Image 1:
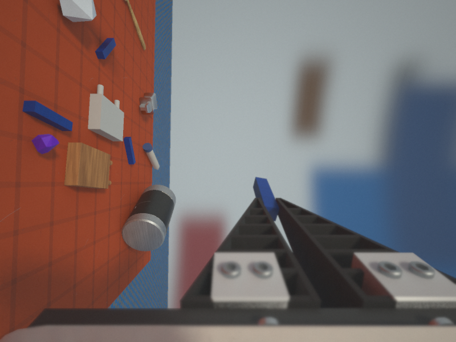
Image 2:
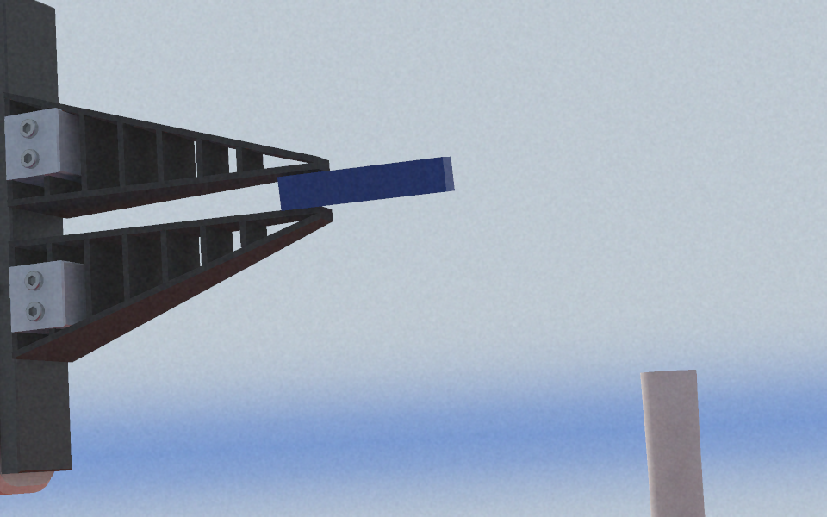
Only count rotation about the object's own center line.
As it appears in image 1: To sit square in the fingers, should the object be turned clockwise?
No

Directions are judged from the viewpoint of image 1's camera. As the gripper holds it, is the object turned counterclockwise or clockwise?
Clockwise
